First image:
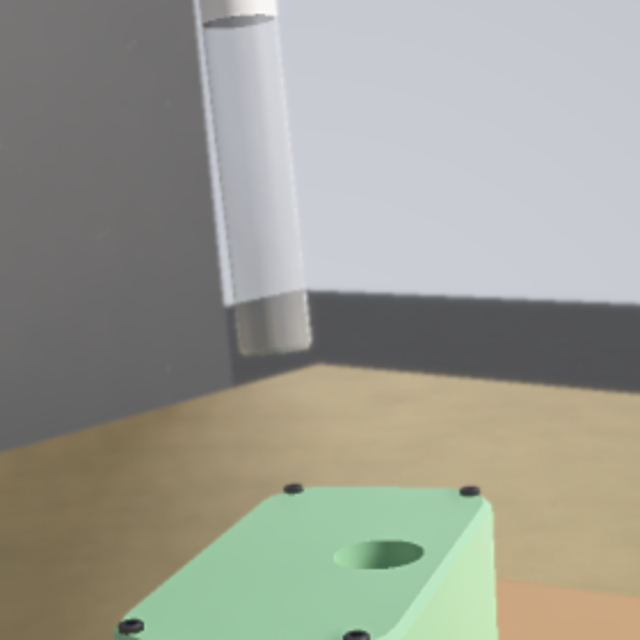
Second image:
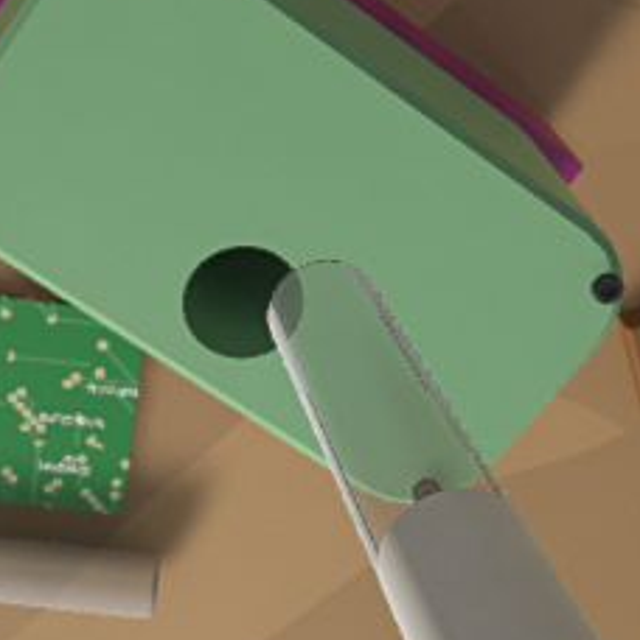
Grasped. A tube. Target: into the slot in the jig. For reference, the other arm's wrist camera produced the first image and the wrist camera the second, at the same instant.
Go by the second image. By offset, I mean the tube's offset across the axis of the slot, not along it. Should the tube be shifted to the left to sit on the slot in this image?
Yes

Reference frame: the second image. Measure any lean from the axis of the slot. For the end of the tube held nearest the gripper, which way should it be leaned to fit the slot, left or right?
left

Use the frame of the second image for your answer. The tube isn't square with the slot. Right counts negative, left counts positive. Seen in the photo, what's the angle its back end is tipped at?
-5°

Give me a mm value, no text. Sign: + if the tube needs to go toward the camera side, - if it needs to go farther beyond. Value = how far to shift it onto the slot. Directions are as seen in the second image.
-12.1

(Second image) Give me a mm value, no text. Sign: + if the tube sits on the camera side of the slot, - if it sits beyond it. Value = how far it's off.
12.1

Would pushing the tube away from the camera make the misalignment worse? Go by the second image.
No
